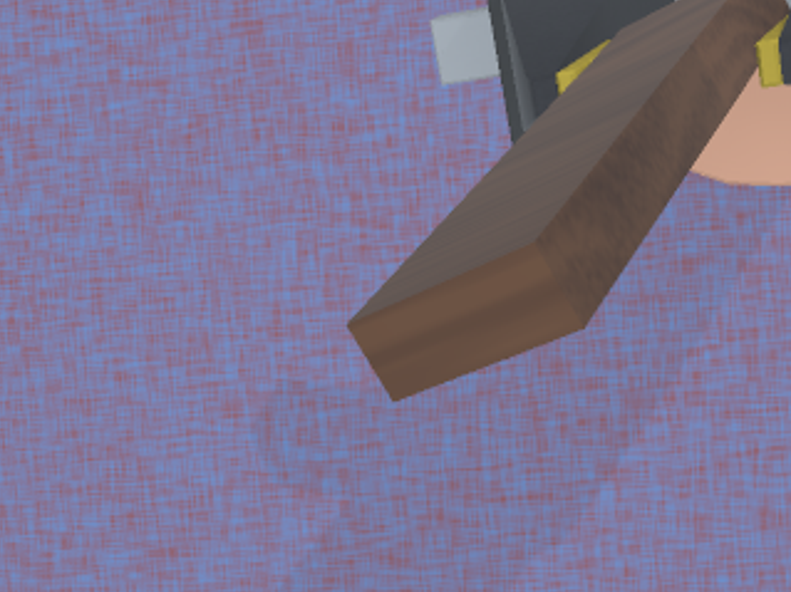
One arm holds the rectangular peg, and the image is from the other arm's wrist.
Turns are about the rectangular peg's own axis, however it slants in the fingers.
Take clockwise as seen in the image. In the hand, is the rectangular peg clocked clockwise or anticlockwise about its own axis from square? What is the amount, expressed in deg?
anticlockwise, 19°
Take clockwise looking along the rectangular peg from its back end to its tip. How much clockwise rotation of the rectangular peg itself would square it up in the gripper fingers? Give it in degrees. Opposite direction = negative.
-19
